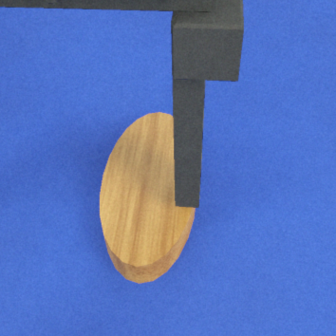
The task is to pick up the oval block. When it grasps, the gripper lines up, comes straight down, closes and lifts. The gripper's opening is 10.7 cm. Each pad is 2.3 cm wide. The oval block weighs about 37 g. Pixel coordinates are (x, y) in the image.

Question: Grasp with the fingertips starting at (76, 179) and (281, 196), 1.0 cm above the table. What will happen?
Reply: It's held firmly, and lifts cleanly.
